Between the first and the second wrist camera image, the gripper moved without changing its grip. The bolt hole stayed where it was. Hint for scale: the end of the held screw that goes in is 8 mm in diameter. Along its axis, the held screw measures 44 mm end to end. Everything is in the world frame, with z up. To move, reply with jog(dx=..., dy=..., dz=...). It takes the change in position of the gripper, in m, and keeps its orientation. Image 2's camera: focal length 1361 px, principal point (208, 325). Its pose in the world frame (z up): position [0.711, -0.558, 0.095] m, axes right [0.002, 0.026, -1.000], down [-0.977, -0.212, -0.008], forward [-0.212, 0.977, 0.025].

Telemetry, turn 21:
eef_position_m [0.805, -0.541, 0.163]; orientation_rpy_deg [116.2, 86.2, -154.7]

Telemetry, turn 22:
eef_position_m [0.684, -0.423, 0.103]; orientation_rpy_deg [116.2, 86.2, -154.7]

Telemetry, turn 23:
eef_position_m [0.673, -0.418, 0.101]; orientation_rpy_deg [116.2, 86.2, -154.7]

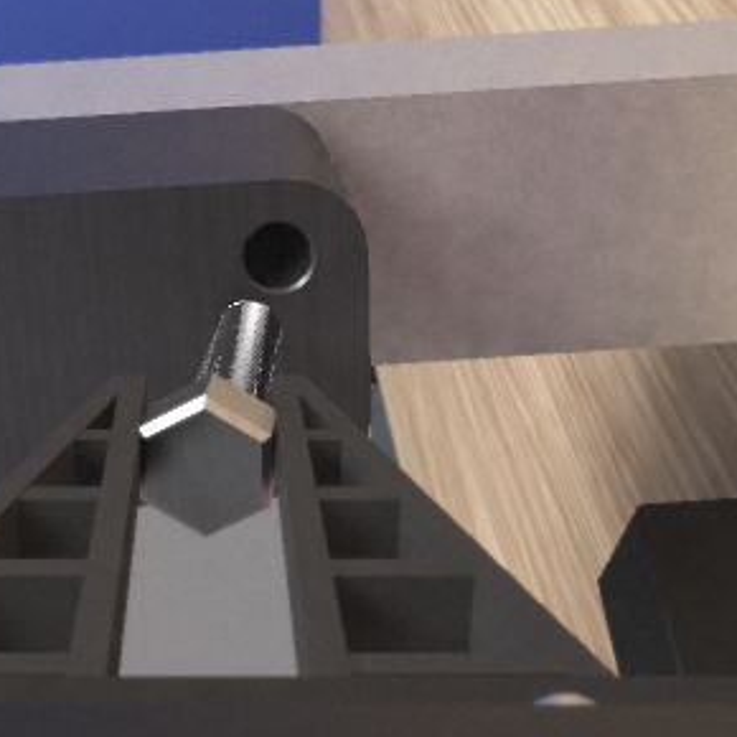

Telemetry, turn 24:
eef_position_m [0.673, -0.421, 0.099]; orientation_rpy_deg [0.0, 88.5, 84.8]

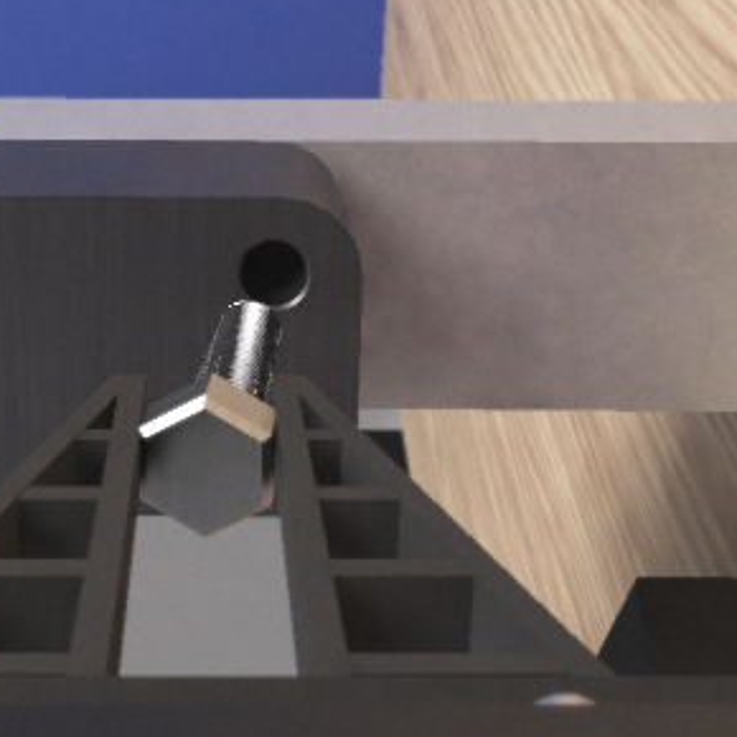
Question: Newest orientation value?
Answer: [0.0, 88.5, 84.8]
